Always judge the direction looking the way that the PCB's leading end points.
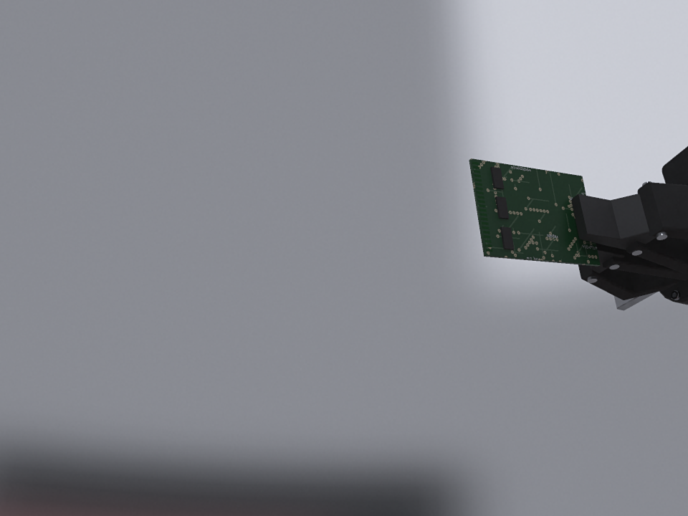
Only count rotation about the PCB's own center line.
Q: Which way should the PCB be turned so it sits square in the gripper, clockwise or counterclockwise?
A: Clockwise
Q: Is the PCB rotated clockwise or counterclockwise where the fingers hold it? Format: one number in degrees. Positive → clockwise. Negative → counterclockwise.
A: -9
